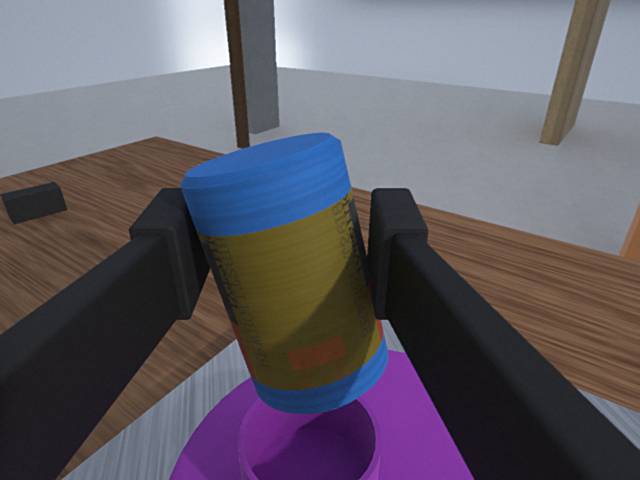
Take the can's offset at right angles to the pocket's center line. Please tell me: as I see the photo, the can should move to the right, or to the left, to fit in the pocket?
To the left
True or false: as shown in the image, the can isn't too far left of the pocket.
True
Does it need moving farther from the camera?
No.
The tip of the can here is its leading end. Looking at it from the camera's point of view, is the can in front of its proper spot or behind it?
behind
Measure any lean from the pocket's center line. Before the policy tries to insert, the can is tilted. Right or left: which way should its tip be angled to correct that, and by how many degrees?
Left, 14 degrees
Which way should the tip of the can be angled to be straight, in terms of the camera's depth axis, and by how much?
Away from the camera, 8°
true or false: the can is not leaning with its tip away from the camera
true
